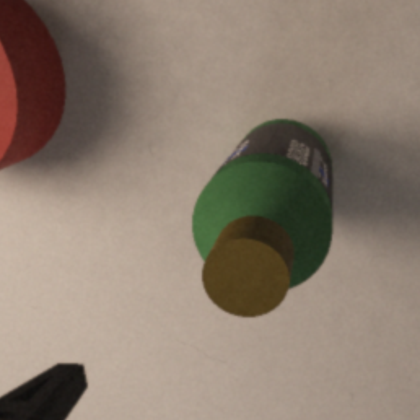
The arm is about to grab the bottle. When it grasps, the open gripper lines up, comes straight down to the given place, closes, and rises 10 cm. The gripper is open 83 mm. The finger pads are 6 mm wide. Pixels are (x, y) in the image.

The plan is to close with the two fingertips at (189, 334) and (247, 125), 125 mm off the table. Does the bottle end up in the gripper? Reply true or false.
false
